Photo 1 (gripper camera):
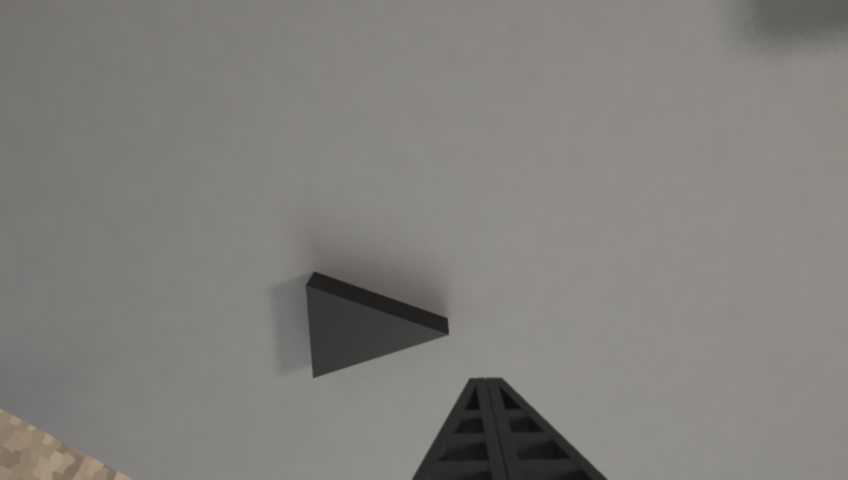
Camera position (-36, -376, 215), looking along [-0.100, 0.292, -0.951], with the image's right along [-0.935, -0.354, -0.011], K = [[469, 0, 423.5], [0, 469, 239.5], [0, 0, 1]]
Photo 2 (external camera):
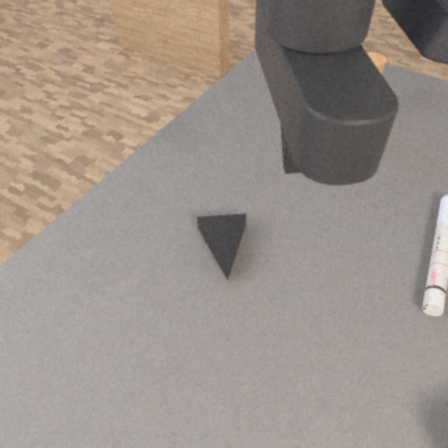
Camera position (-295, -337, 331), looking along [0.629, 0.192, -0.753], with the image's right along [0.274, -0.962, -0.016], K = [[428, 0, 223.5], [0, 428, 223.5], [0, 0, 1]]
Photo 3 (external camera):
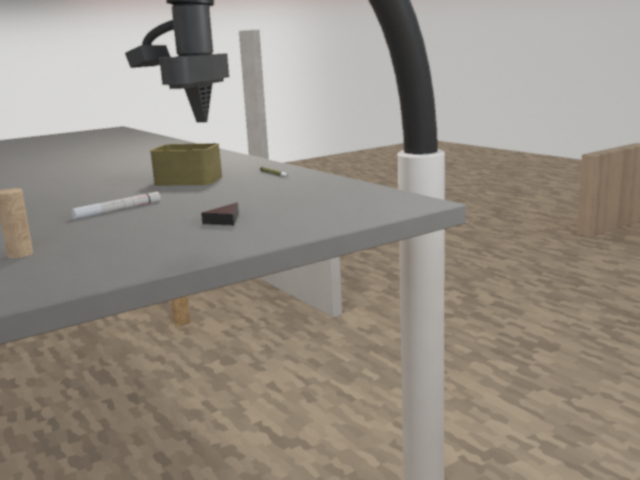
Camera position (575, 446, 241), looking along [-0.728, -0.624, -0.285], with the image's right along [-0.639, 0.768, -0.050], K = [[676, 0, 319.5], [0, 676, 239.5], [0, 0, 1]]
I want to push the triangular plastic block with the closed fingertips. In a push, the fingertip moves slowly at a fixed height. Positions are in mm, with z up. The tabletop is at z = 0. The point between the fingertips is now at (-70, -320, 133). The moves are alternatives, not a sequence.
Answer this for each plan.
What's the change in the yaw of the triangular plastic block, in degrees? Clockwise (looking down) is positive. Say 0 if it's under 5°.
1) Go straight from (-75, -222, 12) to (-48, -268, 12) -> -32
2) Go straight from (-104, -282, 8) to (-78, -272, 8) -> 0
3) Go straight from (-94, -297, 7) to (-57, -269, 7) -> 26
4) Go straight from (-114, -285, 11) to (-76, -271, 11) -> 0
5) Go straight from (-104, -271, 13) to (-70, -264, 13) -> -17
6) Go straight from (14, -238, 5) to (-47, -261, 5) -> 0
